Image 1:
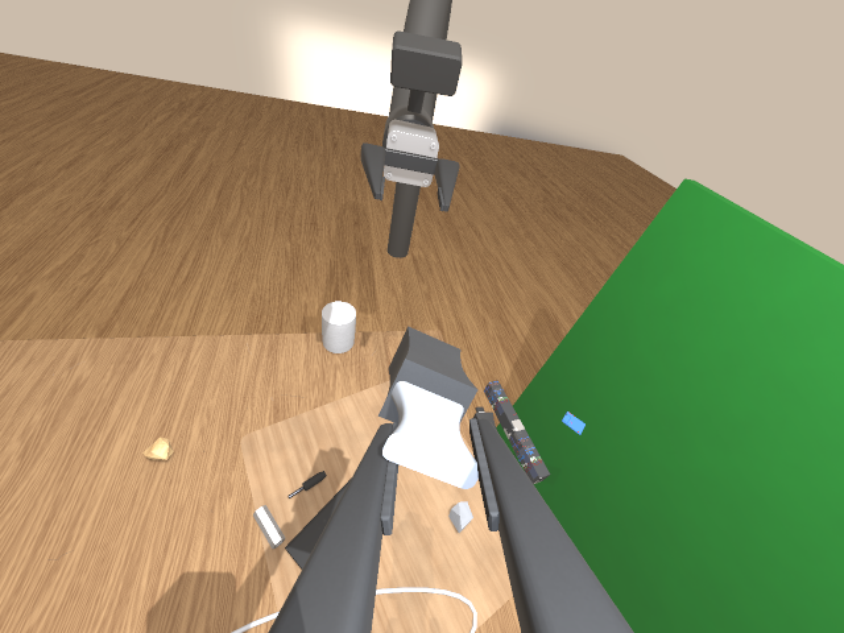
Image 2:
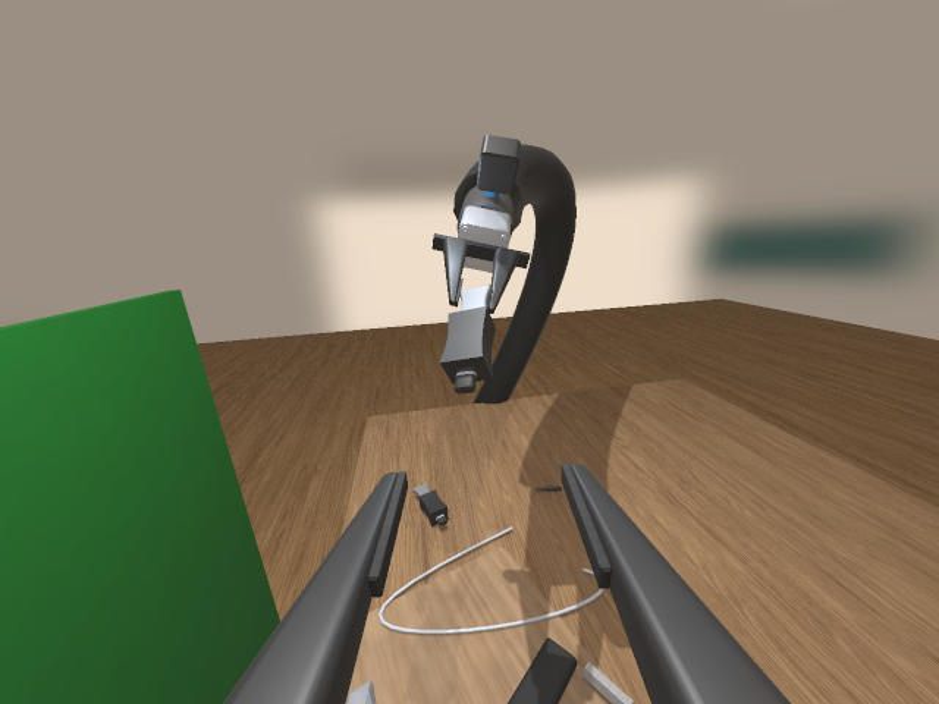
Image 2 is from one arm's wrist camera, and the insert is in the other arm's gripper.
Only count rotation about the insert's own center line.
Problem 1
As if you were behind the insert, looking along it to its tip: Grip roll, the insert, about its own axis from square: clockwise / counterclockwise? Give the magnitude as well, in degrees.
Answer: Clockwise, 28 degrees
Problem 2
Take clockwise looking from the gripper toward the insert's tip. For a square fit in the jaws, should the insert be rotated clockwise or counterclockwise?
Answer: Counterclockwise
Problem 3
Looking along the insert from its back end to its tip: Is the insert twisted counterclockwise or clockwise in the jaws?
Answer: Clockwise
